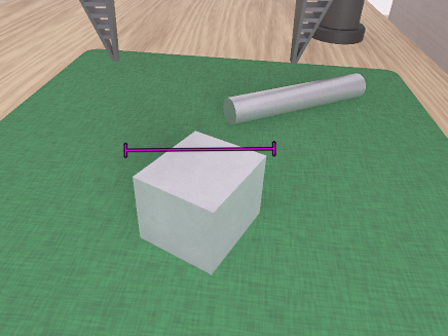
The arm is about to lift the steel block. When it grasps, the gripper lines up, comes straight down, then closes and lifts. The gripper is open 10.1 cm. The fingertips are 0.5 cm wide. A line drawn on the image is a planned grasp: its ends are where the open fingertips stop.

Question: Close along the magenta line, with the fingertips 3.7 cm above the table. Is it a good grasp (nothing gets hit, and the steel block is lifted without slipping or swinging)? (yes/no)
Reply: no
